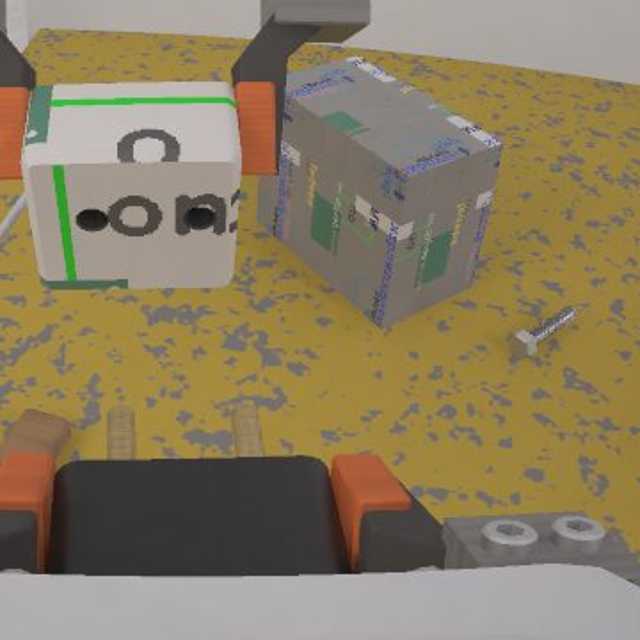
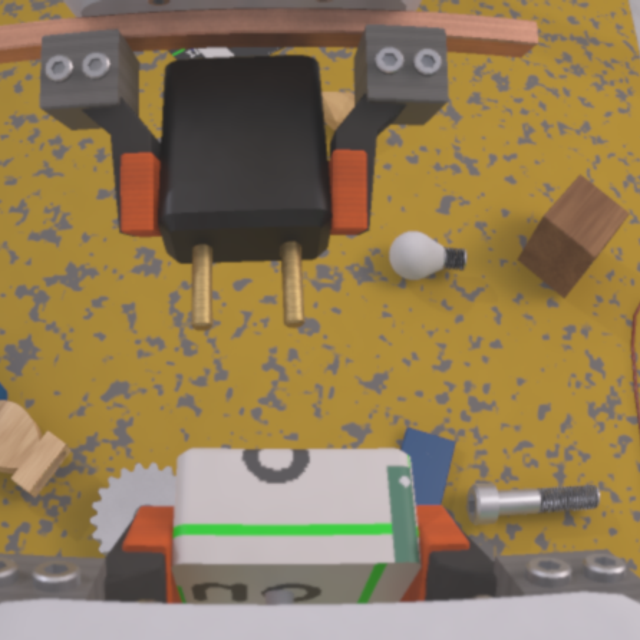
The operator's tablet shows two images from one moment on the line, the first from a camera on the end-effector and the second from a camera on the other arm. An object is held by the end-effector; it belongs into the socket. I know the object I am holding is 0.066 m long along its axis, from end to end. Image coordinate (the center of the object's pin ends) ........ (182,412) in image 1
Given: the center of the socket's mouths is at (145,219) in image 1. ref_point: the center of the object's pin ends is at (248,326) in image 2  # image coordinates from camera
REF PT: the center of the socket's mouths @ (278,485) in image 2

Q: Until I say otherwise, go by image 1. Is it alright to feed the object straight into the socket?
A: Not yet. Tilt the object's tail end 17 degrees away from the camera, pivoting on its tip. Move the object 5.5 mm left and 3.7 mm toward the camera. Then guide it straight in.

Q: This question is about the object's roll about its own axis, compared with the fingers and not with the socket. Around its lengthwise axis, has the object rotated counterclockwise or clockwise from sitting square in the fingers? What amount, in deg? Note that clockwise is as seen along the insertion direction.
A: 0 degrees
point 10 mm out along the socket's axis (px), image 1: (146,262)
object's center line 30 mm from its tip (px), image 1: (194,563)
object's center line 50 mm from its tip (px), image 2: (243,127)
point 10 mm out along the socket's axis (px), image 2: (277,435)
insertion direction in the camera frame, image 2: [0.00, 0.84, -0.54]
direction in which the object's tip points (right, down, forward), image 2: [0.02, 0.96, -0.27]
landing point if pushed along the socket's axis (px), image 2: (246,494)
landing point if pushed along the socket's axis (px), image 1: (177,233)
